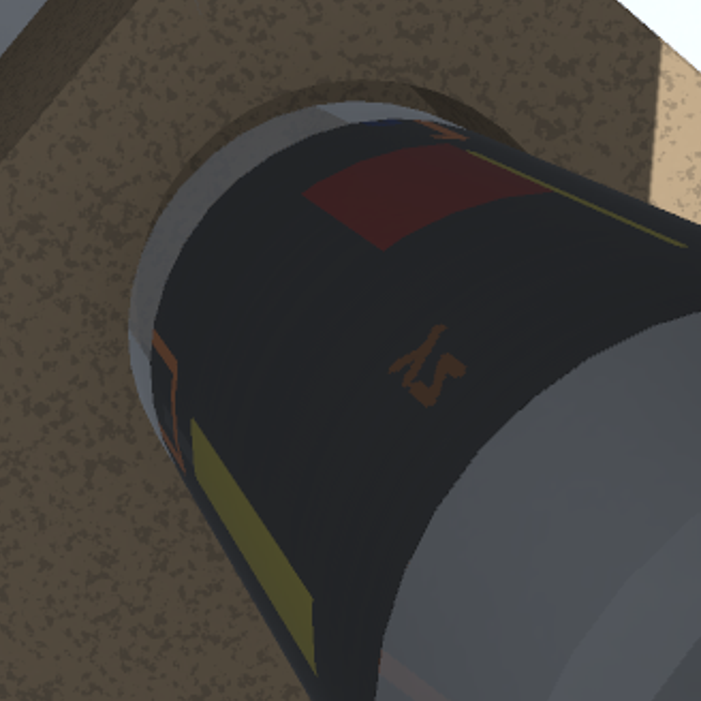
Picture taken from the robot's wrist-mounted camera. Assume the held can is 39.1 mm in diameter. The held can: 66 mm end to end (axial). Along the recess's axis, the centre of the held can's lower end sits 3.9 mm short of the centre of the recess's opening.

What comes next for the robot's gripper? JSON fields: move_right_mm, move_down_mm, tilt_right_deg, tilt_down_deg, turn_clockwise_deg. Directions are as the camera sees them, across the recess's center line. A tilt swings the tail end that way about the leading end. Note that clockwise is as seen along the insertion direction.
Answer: {"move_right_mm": 3.0, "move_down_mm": 0.0, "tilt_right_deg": -5, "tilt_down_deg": -1, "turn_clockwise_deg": 0}
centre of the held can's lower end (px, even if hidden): [336, 310]
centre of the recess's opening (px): [355, 296]
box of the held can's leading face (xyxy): [145, 119, 520, 494]
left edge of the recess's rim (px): [136, 296]
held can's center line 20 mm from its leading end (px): [442, 403]
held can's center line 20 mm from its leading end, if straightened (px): [418, 401]
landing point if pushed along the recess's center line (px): [323, 296]
